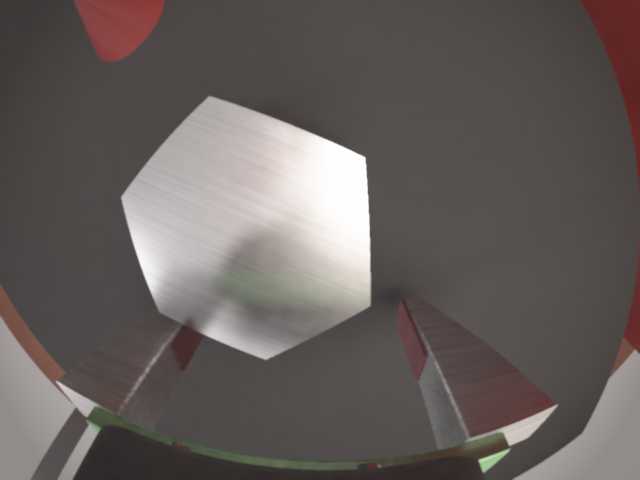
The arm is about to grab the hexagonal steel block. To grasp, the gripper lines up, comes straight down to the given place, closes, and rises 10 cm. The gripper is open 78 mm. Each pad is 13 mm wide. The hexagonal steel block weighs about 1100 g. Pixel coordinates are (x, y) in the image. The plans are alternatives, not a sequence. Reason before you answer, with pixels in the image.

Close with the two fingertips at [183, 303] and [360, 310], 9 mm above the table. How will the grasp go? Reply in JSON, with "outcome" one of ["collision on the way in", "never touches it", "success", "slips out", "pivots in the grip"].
Way in: clear.
The fingers overlap it by 26 mm from their tips.
They meet a corner or a slope.
That's too steep for friction to hold.
Answer: {"outcome": "slips out"}

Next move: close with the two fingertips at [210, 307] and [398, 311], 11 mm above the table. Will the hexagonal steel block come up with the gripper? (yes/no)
Way in: clear.
The fingers overlap it by 23 mm from their tips.
They meet a corner or a slope.
That's too steep for friction to hold.
Answer: no

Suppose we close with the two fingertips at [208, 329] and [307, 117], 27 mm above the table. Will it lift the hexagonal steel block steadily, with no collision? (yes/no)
Way in: clear.
The fingers overlap it by 7 mm from their tips.
Width at the pads: 70 mm
Once gripped, the pads press on it about 5° from head-on.
Weight: about 1100 g
Center of mass: [251, 230], 0 mm horizontally from the middle of where it's gripped
The pads can hold that.
Answer: yes
